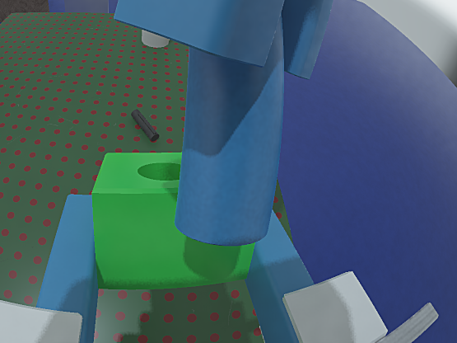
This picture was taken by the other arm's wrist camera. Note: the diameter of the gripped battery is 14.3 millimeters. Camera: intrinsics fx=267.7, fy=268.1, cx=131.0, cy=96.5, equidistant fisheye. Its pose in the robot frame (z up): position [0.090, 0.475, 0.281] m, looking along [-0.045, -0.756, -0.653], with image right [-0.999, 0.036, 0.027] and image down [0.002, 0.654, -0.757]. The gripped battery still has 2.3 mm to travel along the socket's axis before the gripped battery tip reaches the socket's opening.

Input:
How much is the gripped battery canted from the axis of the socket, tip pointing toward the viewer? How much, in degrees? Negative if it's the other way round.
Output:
8.2
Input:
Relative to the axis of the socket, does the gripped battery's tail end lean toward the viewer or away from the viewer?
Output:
Away
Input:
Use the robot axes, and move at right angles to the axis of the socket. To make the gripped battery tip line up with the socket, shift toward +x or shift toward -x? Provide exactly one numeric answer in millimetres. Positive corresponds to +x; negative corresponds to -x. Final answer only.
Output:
2.7
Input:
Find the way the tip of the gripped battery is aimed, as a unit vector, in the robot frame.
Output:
[0.09, 0.70, -0.71]
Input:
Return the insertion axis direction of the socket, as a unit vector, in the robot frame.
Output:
[0.00, 0.61, -0.79]
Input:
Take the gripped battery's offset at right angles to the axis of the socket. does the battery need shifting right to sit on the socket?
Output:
no
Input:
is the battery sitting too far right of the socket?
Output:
yes
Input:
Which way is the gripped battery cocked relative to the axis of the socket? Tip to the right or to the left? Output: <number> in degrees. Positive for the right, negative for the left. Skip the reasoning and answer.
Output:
-3.0
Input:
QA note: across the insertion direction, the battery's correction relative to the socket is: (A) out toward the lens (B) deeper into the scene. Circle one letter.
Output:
B
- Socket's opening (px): (165, 170)
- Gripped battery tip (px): (220, 227)
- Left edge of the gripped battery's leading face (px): (174, 223)
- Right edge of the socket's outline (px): (192, 171)
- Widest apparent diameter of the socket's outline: 55 px
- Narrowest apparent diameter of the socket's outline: 18 px
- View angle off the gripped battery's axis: 68.3°
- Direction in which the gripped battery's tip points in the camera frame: [-0.08, 0.99, -0.07]
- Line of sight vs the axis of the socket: 71.1°
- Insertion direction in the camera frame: [0.00, 1.00, 0.06]
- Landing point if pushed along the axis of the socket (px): (219, 240)
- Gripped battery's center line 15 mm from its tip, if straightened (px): (230, 129)
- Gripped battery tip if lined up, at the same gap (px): (165, 162)
